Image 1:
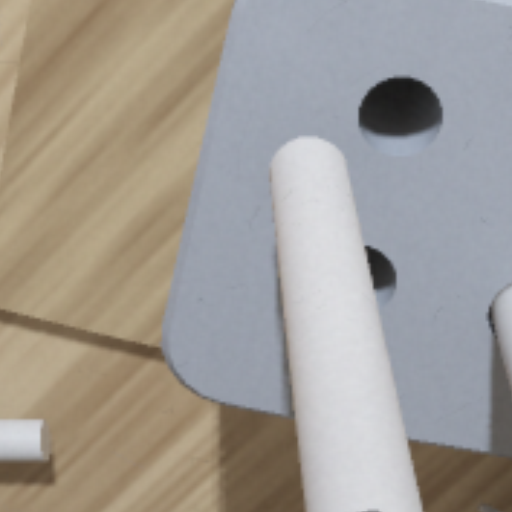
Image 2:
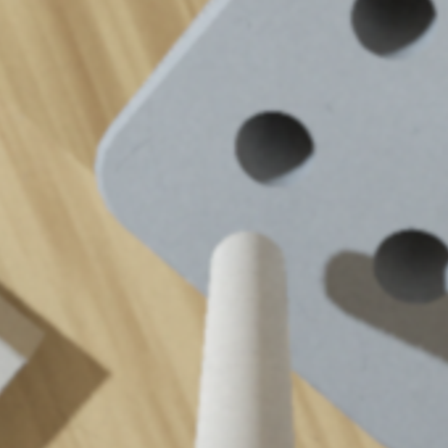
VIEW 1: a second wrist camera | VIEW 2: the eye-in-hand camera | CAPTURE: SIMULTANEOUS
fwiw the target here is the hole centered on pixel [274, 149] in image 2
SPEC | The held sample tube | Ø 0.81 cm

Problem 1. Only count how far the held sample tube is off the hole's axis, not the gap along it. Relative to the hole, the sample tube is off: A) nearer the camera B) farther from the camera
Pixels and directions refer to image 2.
B
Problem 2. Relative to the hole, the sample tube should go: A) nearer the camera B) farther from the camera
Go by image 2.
A
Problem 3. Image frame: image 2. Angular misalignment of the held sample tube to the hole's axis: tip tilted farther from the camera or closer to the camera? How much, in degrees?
4 degrees farther
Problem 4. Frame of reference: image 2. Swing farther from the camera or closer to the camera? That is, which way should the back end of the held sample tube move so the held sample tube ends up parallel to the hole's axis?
Farther
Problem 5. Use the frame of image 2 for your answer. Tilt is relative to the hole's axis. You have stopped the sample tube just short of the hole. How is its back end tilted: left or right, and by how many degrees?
Right, 8°
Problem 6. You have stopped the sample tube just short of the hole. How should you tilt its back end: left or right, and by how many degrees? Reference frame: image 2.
Left, 8°
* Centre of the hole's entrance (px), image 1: (400, 117)
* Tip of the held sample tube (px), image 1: (307, 167)
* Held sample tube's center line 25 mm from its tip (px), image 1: (329, 303)
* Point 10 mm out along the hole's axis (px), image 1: (406, 148)
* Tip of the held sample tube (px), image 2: (249, 262)
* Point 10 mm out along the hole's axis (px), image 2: (260, 183)
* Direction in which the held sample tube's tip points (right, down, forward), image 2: [0.07, -0.20, 0.98]
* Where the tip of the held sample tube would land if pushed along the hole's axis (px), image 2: (259, 233)
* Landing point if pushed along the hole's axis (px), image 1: (308, 143)
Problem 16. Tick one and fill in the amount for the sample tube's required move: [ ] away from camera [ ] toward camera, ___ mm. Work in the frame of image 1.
Toward camera, 2.2 mm
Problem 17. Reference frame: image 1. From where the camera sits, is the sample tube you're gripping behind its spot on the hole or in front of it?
Behind
